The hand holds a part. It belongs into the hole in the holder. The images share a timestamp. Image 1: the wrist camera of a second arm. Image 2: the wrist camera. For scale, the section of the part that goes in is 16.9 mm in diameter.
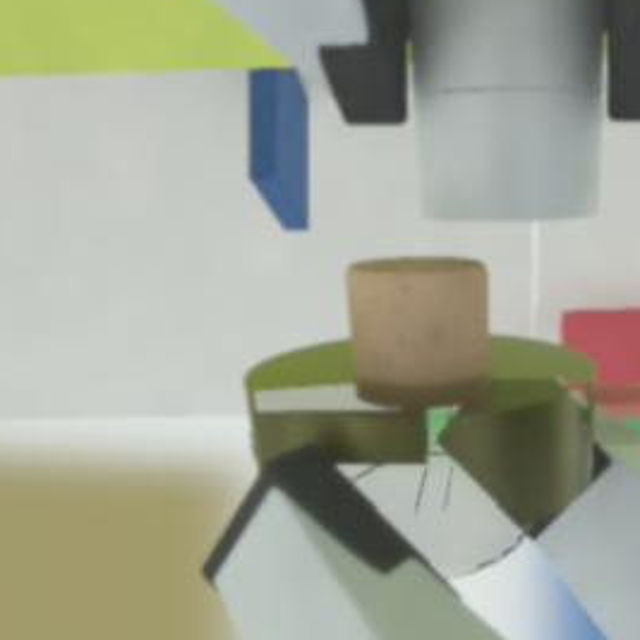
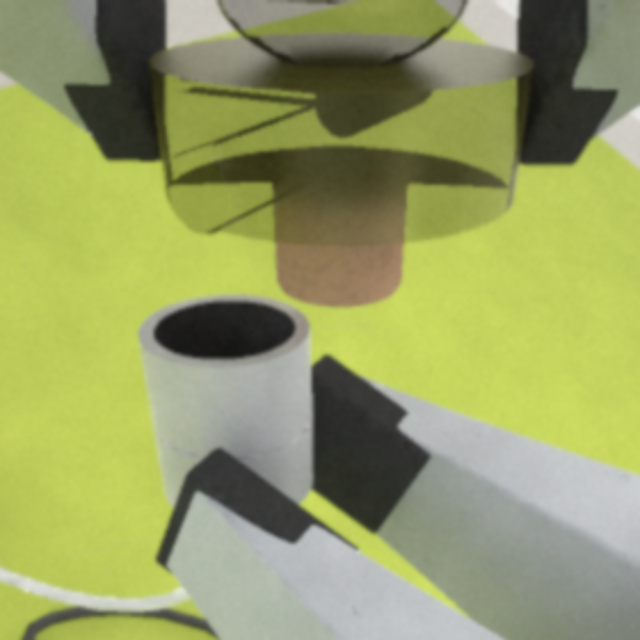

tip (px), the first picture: [416, 264]
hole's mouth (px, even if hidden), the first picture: [508, 214]
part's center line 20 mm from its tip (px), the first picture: [425, 427]
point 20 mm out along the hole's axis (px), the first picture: [509, 369]
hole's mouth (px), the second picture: [225, 328]
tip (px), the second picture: [338, 283]
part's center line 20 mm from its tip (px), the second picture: [340, 117]
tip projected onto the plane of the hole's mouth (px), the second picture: [338, 315]
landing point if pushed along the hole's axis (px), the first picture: [414, 223]
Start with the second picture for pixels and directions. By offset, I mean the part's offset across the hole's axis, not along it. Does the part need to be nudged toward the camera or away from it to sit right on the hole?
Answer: Toward it
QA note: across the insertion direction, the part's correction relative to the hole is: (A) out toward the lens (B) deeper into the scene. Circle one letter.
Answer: A
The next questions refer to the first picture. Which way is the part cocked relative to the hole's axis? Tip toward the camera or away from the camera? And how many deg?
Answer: 0 degrees
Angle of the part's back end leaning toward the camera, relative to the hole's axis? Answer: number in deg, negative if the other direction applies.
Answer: 0
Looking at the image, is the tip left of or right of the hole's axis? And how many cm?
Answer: left, 1.15 cm
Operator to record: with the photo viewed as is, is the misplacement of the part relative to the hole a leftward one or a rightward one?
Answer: Leftward
